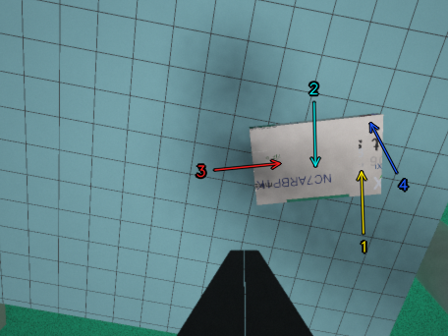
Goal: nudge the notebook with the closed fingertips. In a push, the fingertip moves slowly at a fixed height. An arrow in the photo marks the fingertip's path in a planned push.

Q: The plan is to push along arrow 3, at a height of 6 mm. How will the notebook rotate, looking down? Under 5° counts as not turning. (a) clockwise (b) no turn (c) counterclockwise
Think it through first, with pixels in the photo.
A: The push goes from [214, 170] to [279, 163].
In the photo, it goes mostly right.
The center of mass is at [315, 160].
The push's line passes through the center of mass.
Pushing right, through the center of mass, slides it with almost no turn.
Answer: b
